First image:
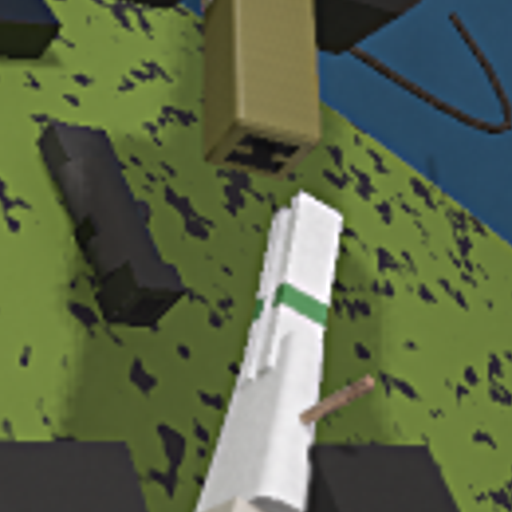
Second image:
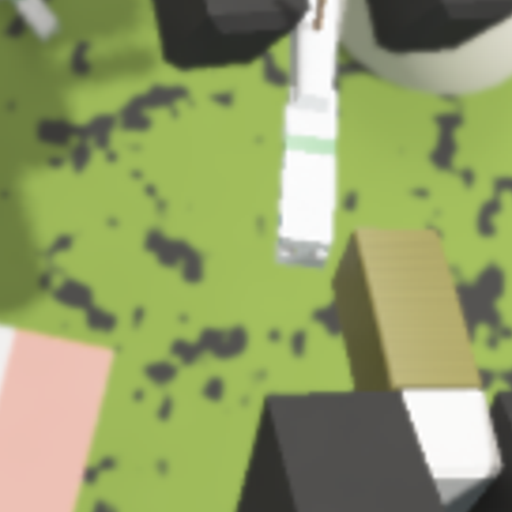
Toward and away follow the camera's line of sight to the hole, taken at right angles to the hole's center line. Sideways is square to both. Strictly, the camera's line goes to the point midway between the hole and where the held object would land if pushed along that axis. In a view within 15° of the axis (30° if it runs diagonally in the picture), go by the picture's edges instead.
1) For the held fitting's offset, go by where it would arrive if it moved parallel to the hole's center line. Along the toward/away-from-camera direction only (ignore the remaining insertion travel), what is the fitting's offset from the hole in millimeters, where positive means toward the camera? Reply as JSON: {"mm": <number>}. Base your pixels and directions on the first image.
{"mm": -5.8}

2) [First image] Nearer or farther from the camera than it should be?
farther

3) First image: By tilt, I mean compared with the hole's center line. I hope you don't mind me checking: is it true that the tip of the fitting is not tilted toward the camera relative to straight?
Yes

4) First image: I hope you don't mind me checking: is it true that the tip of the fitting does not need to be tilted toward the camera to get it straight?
No

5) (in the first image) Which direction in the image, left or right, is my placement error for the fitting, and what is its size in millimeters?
Right, 4.1 mm

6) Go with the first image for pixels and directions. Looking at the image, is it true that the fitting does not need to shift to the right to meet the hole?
Yes

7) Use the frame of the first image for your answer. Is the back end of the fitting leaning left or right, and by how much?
Left, 9°

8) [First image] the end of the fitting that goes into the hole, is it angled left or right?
right

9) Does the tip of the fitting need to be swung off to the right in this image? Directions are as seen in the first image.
No.
